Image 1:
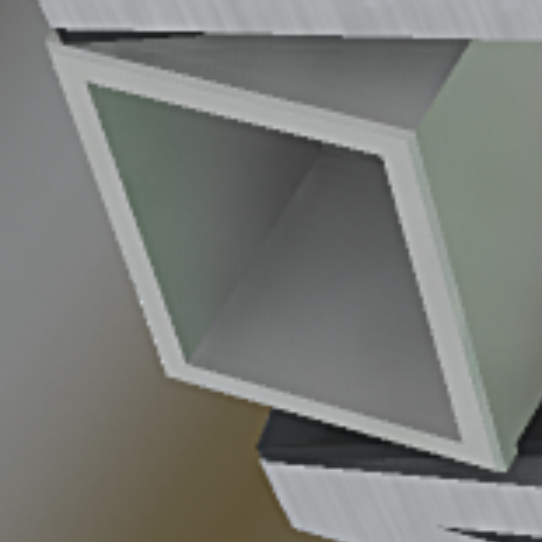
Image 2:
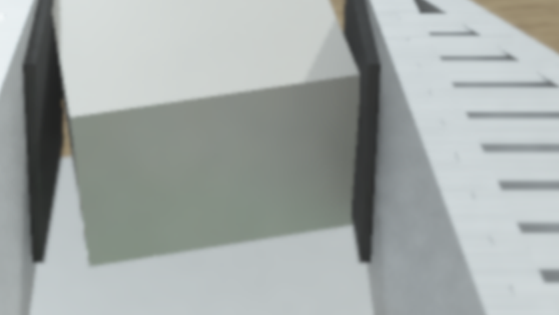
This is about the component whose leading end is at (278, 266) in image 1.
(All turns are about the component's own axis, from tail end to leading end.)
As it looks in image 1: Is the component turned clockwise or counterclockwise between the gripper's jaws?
clockwise

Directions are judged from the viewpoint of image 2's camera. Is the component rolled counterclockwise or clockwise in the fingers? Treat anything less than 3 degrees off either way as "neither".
counterclockwise

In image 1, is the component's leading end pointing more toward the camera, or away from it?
toward

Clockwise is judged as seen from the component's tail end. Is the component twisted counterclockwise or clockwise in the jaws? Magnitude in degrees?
10 degrees counterclockwise

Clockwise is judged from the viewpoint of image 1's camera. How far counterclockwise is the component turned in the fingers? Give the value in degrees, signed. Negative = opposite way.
-10
